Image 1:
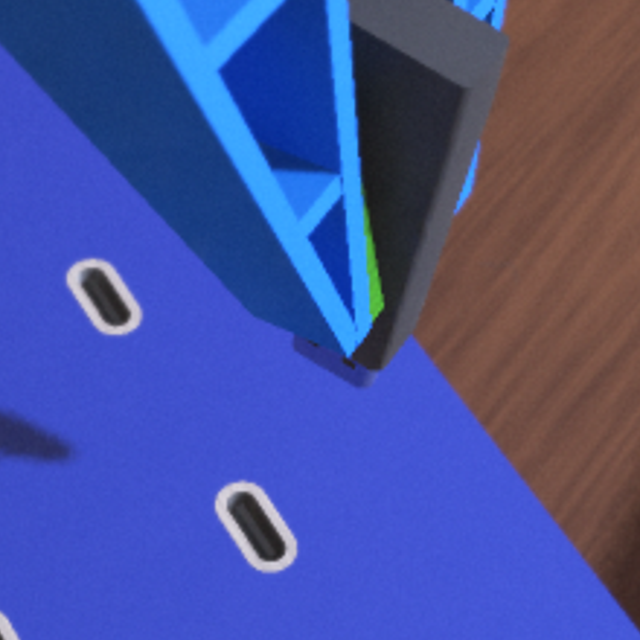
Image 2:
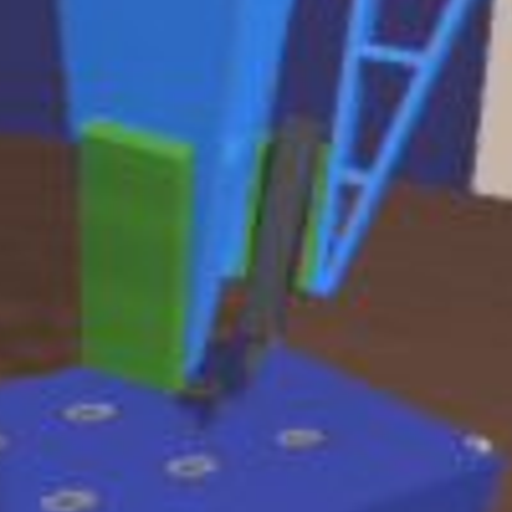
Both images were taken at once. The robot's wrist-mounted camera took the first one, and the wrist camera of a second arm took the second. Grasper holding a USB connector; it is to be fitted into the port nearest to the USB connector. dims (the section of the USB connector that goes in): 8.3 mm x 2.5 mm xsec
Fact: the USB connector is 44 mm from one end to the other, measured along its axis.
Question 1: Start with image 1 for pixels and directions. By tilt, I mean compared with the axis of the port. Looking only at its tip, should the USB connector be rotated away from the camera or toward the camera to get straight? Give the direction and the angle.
Toward the camera, 3°
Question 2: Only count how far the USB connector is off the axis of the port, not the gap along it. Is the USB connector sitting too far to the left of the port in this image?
No
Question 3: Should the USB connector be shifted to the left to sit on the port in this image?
Yes
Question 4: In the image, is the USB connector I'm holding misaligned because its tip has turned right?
No
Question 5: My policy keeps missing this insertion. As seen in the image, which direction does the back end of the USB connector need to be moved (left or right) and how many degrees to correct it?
Left, 4 degrees
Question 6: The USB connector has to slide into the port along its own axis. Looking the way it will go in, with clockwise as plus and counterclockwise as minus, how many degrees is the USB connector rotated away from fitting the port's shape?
-27°
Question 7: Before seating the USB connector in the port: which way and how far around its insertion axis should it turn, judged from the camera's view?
clockwise 27°
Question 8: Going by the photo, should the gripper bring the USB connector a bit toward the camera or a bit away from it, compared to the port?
A bit toward the camera, 4.3 mm.
